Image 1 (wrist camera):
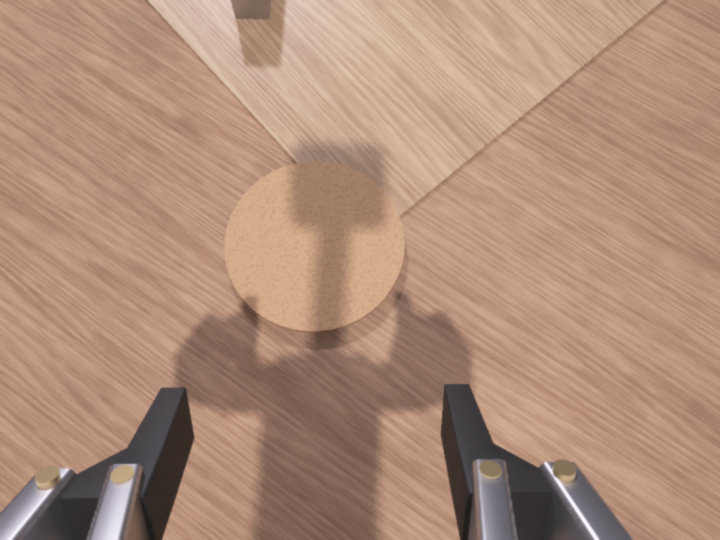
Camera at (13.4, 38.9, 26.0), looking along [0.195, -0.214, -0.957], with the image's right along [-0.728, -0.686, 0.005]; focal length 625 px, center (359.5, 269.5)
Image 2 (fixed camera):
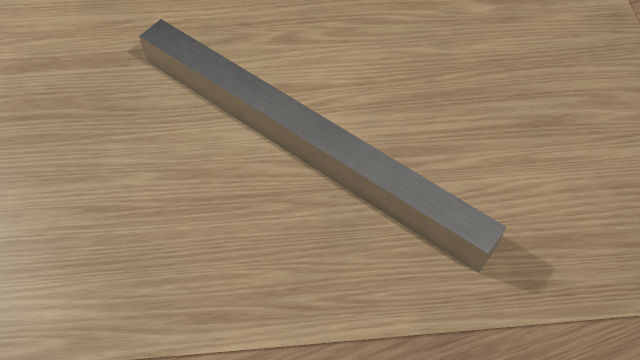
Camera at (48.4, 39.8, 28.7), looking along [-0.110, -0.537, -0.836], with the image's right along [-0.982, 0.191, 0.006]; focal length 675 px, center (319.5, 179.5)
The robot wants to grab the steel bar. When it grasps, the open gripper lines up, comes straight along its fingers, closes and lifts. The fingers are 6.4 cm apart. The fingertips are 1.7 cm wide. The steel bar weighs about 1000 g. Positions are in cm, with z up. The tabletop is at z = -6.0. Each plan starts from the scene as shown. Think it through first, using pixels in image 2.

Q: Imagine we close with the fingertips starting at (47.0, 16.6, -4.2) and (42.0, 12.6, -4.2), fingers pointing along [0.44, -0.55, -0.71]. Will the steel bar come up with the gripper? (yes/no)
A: Open fingertips: (266, 158) and (335, 95)
Their height above the table: 1.8 cm
Way in: clear.
The fingers overlap it by 1.7 cm from their tips.
Width at the pads: 2.1 cm
Once gripped, the pads press on it head-on.
Weight: about 1000 g
Center of mass: (305, 134)
The pads can hold that.
Answer: yes

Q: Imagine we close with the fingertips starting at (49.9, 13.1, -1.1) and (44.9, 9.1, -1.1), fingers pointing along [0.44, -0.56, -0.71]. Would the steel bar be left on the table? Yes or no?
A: Open fingertips: (204, 86) and (279, 27)
Their height above the table: 4.9 cm
Way in: clear.
Between the pads: nothing. They close 2.7 cm to the side of it.
Answer: Yes

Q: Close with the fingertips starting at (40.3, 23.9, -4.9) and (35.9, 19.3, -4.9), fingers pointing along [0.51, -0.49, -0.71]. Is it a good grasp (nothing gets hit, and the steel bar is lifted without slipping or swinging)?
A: Open fingertips: (404, 252) and (457, 173)
Their height above the table: 1.1 cm
Way in: clear.
The fingers overlap it by 2.7 cm from their tips.
Width at the pads: 2.2 cm
Once gripped, the pads press on it head-on.
Weight: about 1000 g
Center of mass: (305, 134)
That's more twist than the pads can resist.
Answer: No.

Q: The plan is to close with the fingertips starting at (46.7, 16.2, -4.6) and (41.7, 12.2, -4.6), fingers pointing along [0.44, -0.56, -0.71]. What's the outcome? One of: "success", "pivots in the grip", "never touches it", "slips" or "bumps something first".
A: Open fingertips: (269, 156) and (337, 95)
Their height above the table: 1.4 cm
Way in: clear.
The fingers overlap it by 2.3 cm from their tips.
Width at the pads: 2.2 cm
Once gripped, the pads press on it head-on.
Weight: about 1000 g
Center of mass: (305, 134)
The pads can hold that.
Answer: success
